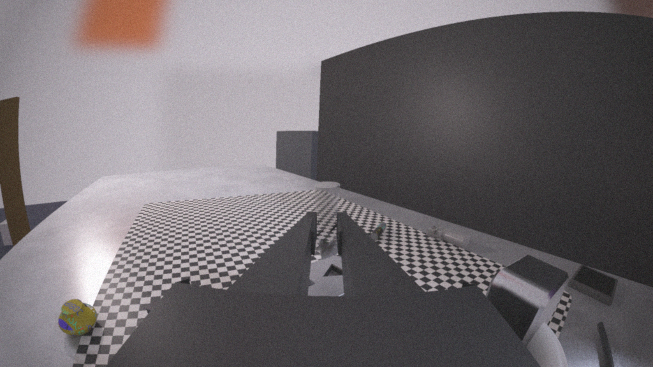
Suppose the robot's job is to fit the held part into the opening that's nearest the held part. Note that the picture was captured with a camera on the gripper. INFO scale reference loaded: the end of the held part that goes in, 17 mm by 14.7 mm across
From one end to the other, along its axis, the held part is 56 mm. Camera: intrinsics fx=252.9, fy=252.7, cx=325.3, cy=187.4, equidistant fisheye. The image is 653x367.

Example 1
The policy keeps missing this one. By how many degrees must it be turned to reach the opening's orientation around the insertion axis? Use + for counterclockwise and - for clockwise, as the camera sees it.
-26°
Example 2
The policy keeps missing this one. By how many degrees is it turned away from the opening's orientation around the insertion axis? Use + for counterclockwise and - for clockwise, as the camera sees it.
26°
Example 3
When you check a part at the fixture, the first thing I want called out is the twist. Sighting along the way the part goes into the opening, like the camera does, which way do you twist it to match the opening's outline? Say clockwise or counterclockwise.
clockwise
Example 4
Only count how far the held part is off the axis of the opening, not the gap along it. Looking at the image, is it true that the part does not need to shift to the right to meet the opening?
No
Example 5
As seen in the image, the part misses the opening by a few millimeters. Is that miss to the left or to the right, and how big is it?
To the left, 7.9 mm
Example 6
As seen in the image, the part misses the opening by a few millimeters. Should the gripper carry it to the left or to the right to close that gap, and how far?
To the right, 7.9 mm
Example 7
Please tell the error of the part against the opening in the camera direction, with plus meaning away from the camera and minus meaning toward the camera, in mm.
-3.8 mm
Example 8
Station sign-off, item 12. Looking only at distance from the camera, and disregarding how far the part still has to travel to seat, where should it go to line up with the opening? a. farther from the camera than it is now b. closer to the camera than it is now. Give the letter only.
a
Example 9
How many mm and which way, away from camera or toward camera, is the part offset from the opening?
3.8 mm toward the camera.
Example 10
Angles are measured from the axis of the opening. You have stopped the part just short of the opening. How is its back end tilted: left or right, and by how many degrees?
Left, 2°
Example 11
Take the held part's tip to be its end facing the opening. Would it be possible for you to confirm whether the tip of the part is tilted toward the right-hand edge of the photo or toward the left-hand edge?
It is tilted toward the right-hand edge.
